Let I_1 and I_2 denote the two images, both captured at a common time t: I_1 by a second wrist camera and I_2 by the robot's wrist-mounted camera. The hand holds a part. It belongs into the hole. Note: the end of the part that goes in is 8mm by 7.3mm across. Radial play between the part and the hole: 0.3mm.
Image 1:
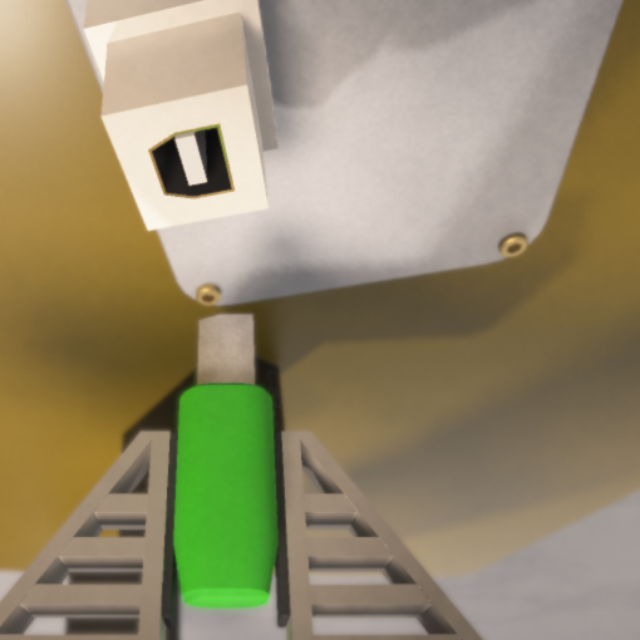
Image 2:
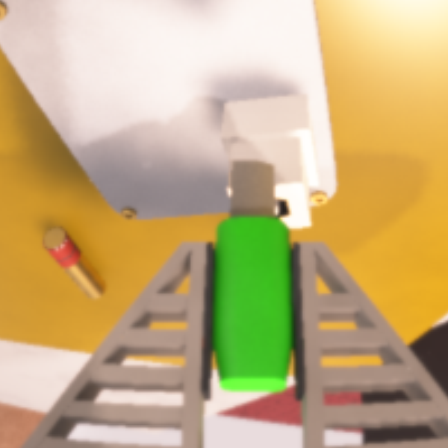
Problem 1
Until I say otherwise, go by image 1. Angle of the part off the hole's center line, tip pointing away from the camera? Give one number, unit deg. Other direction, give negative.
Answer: 1.4
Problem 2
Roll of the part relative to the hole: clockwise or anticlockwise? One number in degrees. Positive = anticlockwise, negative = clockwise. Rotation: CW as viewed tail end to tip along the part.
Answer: -11.2
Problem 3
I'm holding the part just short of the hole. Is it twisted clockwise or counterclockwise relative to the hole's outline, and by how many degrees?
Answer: Clockwise, 11.2 degrees.
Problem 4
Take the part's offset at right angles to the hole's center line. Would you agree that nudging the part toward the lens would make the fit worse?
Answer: No
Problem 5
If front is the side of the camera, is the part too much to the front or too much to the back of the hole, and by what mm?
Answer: Too much to the back, 21.5 mm.
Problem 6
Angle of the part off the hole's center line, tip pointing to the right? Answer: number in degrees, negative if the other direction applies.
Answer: 2.3
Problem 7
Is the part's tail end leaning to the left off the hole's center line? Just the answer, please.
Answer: Yes
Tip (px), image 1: [225, 331]
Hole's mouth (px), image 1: [191, 166]
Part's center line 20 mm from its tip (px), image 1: [225, 458]
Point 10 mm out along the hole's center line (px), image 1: [193, 229]
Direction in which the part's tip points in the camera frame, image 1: [0.00, -0.88, 0.48]
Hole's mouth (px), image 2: [271, 208]
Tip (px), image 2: [253, 173]
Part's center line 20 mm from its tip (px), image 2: [253, 276]
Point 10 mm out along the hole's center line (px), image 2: [269, 248]
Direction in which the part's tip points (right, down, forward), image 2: [0.00, -0.88, 0.48]
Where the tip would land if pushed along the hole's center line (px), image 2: [254, 142]
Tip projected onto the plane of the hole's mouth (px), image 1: [223, 290]
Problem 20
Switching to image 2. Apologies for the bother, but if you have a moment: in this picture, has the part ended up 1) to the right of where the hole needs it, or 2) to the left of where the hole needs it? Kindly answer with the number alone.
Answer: 2
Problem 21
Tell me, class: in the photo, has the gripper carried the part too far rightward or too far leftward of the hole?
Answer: It has carried it too far leftward.
